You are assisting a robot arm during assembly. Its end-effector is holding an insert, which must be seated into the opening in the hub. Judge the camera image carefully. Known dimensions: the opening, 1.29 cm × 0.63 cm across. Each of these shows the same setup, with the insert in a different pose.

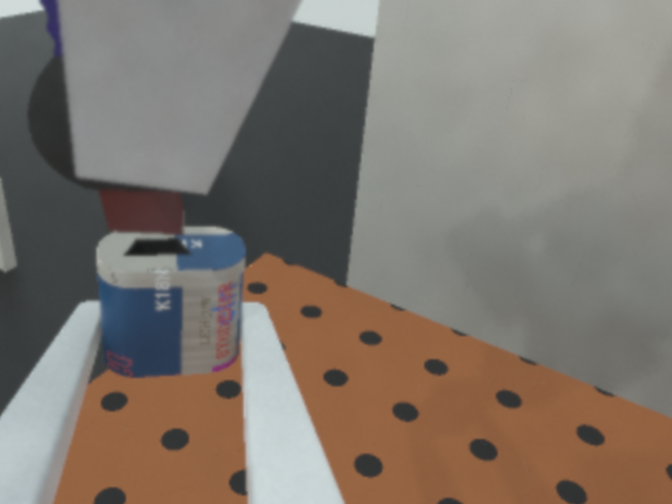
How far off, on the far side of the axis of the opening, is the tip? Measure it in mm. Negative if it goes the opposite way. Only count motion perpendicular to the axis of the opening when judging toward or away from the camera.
-25
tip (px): (153, 224)

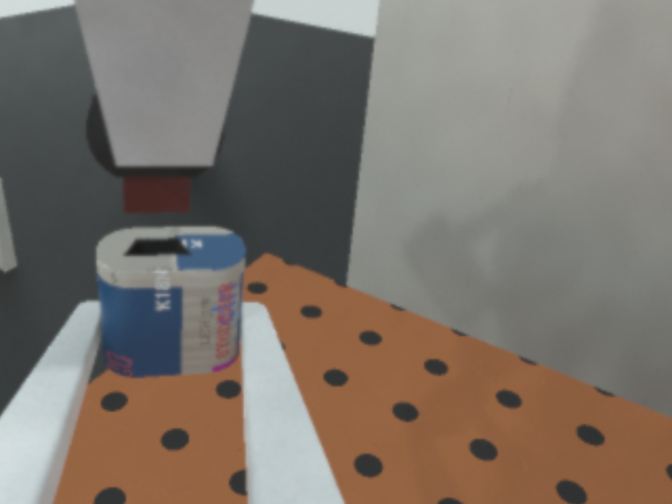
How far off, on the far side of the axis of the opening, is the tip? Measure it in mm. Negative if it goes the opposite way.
0
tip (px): (156, 205)
